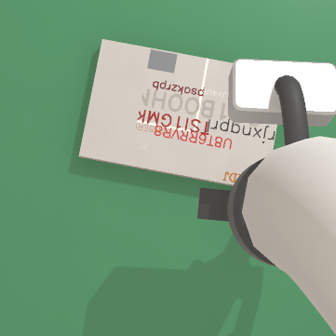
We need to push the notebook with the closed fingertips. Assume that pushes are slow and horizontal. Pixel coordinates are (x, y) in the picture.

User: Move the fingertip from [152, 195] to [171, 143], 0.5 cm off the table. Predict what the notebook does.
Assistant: It slides along with almost no turn.
